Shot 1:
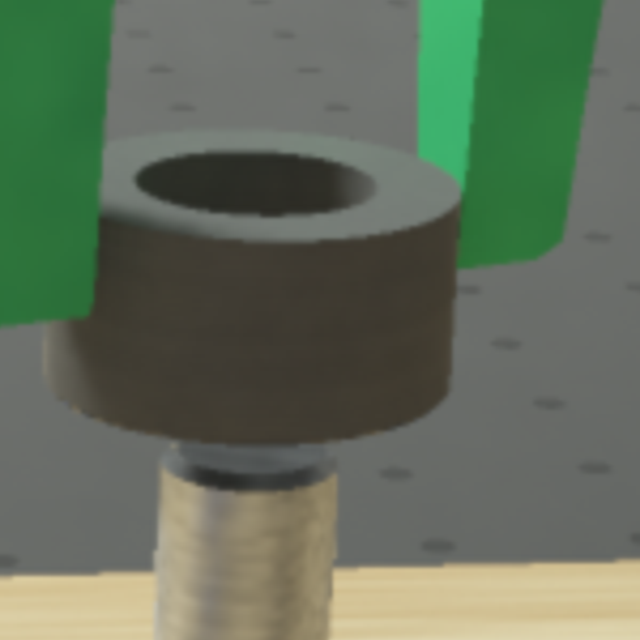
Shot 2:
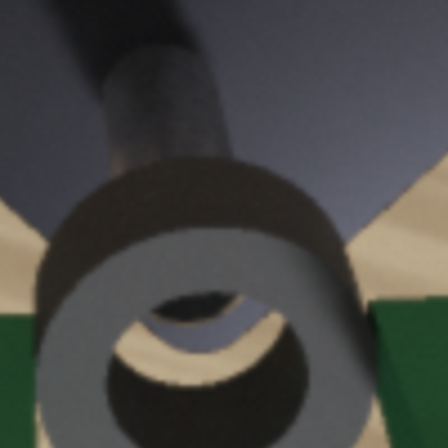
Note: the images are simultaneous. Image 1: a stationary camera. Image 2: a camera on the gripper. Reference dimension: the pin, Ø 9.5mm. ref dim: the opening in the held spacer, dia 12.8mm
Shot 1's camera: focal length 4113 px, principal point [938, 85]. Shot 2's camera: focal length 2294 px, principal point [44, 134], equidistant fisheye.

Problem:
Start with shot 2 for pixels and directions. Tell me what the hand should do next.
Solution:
It's lined up and straight, so slide it straight on.
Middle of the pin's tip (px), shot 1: [250, 449]
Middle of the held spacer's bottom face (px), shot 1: [248, 380]
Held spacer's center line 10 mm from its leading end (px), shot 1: [256, 201]
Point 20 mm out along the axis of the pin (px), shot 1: [267, 88]
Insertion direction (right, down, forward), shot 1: [-0.08, 0.97, 0.23]
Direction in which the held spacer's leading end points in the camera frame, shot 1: [-0.08, 0.97, 0.24]
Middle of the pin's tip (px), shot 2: [188, 270]
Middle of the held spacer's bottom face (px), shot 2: [193, 301]
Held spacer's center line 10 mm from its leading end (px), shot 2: [206, 374]
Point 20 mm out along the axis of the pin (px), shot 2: [212, 418]
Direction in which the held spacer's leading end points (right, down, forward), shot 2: [-0.02, -0.39, 0.92]
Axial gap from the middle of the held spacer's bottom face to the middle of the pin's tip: 4 mm
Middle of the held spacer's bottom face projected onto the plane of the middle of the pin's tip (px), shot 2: [189, 276]
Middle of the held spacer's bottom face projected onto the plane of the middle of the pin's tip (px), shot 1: [245, 446]
